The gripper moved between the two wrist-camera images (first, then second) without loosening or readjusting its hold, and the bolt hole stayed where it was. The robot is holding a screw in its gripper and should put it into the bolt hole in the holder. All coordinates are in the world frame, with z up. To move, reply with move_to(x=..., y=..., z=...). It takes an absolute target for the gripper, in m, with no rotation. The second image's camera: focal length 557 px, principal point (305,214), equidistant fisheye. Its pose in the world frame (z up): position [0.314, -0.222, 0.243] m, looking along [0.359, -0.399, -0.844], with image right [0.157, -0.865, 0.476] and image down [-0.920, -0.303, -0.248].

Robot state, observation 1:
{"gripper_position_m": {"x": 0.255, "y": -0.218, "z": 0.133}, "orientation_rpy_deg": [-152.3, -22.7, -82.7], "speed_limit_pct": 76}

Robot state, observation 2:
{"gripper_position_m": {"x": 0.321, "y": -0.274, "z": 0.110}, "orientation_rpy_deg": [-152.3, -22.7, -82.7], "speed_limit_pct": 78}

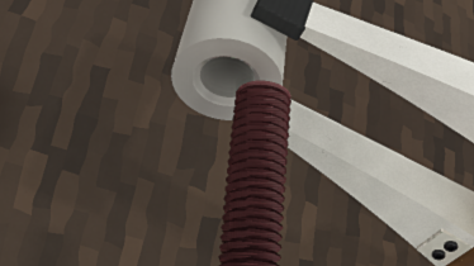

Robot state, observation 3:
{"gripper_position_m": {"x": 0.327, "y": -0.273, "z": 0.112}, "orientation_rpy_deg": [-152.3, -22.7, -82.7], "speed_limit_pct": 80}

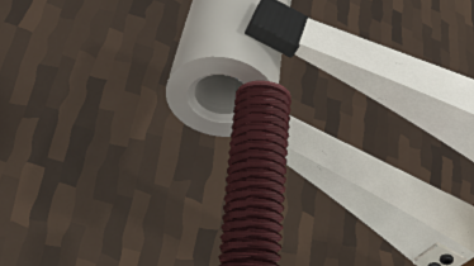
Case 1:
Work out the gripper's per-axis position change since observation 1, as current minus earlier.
{"x": 0.072, "y": -0.055, "z": -0.021}
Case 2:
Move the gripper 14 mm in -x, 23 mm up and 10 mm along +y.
move_to(x=0.313, y=-0.263, z=0.135)
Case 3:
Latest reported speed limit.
80%
